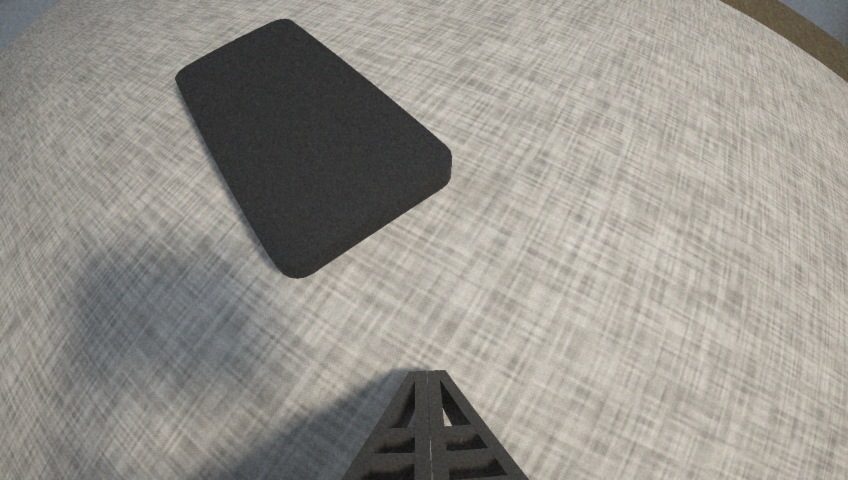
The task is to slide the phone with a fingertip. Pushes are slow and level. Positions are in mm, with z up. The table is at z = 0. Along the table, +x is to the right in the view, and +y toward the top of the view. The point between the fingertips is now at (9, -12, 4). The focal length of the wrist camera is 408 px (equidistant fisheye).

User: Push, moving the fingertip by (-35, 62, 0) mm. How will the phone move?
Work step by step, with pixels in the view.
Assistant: The push goes from (427, 382) to (318, 182).
In the view, it goes mostly up.
The center of mass is at (282, 109).
The push's line passes through the center of mass.
Pushing up, through the center of mass, slides it with almost no turn.
Answer: It slides along with almost no turn.
